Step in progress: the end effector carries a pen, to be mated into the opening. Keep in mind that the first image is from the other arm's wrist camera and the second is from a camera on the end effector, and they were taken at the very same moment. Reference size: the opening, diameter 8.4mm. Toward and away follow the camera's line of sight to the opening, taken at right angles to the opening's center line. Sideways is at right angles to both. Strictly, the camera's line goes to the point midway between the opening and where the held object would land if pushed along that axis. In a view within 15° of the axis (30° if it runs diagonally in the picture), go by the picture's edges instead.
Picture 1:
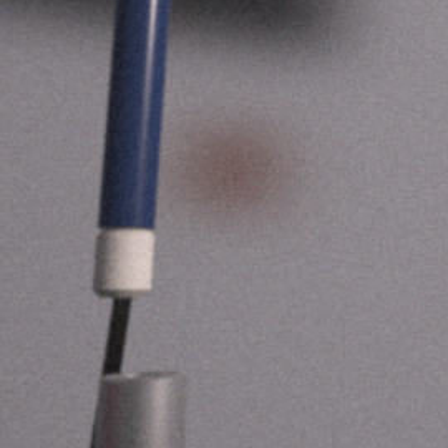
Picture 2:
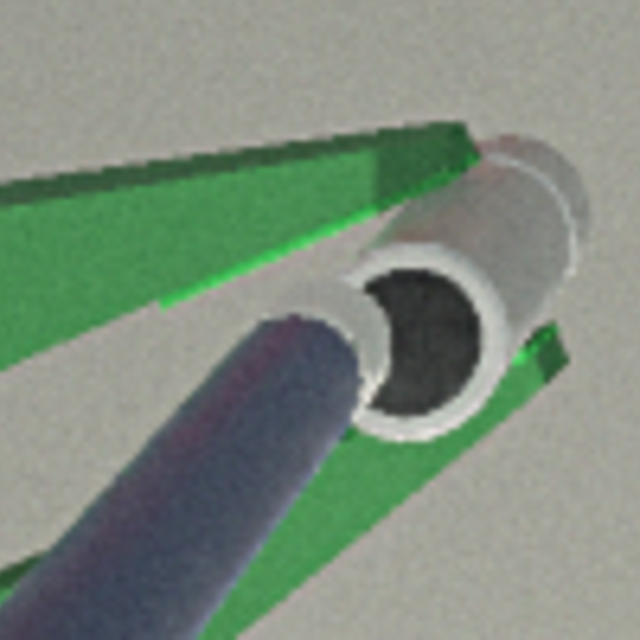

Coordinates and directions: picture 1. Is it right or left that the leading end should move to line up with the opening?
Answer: right
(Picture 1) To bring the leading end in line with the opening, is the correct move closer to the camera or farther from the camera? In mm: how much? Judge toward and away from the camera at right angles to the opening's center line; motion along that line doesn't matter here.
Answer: 0.4 mm farther
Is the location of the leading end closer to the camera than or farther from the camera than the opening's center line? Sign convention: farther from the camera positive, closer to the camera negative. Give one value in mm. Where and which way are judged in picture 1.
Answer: -0.4
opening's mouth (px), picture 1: (144, 374)
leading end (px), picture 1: (121, 297)
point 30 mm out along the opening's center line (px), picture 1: (156, 152)
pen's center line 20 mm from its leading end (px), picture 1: (132, 150)
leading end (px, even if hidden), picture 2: (326, 343)
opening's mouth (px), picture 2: (408, 342)
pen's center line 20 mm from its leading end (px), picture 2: (246, 442)
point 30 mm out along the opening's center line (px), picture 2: (294, 484)
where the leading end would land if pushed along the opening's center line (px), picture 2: (363, 302)
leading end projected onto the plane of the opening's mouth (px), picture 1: (116, 376)
